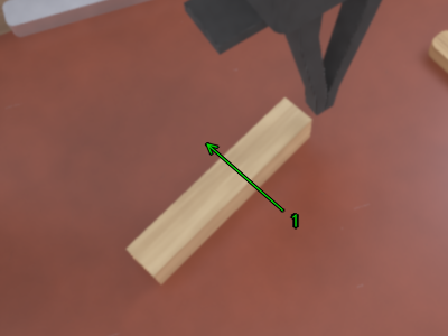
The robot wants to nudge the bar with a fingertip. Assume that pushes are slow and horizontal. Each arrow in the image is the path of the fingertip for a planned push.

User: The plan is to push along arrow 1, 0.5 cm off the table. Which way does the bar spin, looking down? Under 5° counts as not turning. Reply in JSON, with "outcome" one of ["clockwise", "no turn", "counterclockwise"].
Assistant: {"outcome": "counterclockwise"}
